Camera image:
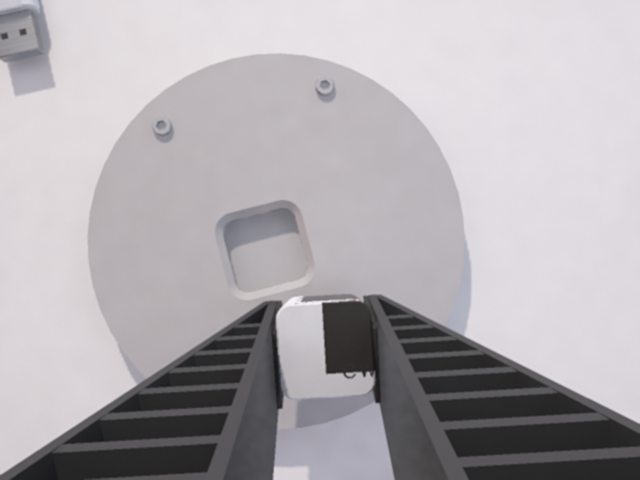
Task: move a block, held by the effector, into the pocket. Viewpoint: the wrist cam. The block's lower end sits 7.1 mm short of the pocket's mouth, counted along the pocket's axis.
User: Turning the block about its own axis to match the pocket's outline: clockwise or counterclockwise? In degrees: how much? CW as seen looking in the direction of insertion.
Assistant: 11.2 degrees counterclockwise
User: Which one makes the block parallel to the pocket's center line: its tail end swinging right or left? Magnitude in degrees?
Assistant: 2.1 degrees right
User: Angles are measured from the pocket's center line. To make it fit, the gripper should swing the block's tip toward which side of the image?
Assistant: Left
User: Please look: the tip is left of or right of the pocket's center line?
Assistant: right
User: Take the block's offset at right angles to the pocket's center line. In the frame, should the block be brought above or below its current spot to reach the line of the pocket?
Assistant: Above
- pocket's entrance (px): (265, 249)
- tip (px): (324, 333)
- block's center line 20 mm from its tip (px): (325, 341)
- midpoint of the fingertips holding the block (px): (324, 331)
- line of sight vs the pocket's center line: 3.3 degrees
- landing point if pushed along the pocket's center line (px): (323, 330)
